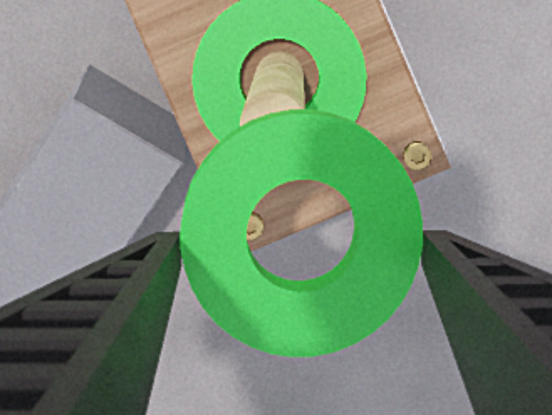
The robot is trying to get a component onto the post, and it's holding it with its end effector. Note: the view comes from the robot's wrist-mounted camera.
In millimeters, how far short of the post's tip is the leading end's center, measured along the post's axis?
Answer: Unclear from nearly end-on: about 0 to 14 mm. A look from the side would settle it.
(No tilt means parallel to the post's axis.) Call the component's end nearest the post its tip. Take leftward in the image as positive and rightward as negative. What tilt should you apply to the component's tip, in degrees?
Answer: -5°
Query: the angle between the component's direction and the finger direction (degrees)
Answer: 4
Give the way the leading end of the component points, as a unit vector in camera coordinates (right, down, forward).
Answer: [-0.06, -0.01, 1.00]
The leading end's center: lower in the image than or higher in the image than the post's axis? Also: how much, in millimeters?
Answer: 15 mm lower
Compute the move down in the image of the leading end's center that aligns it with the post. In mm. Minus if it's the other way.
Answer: -15
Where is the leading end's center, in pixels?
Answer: [299, 226]
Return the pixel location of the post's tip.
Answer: [272, 124]
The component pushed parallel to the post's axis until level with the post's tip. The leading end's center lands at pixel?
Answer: [299, 222]
